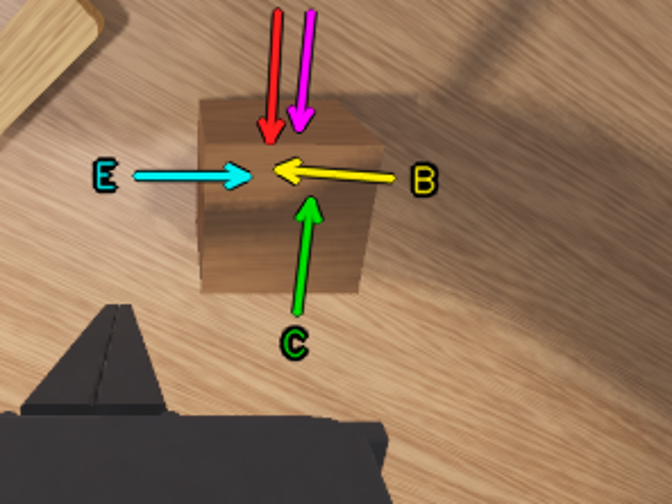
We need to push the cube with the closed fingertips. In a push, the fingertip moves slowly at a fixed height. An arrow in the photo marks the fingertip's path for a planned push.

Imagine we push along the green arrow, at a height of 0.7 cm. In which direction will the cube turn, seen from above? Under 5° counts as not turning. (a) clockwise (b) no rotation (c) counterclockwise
c
